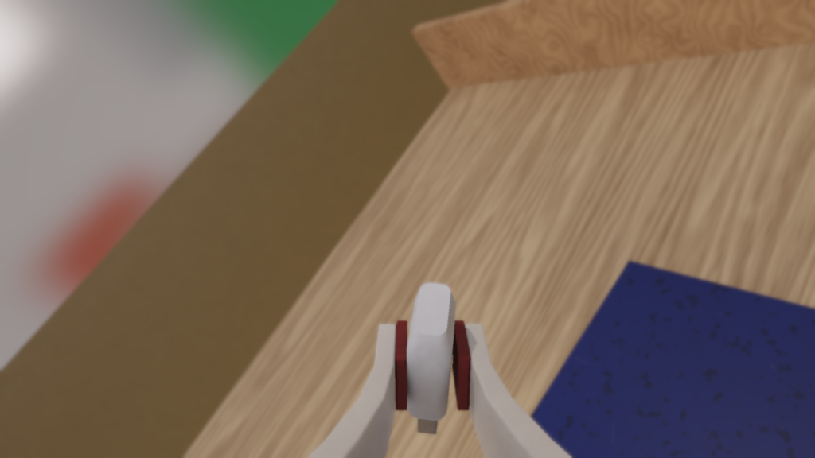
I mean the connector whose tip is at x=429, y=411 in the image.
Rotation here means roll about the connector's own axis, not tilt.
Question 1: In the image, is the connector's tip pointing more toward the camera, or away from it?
Away

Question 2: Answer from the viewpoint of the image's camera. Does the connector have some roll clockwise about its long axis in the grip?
Yes

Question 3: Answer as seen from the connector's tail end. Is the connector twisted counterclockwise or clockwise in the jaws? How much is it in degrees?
8° clockwise

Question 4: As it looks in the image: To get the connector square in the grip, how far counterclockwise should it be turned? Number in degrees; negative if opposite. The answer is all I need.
8

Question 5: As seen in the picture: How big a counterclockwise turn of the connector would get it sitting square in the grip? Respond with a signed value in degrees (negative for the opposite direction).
8
